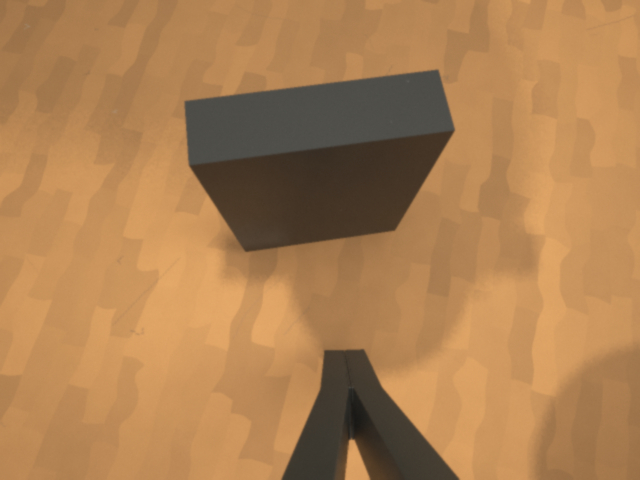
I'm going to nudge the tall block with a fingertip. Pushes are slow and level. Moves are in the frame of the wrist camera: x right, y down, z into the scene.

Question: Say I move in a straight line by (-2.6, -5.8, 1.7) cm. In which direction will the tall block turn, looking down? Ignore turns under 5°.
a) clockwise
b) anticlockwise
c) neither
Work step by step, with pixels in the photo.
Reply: The push goes from (344, 372) to (276, 216).
In the photo, it goes mostly up.
The center of mass is at (318, 183). Projected to the push's height, it's at (317, 216).
The push's line passes left of the center of mass.
Pushing up, left of the center of mass, turns it clockwise.
Answer: a
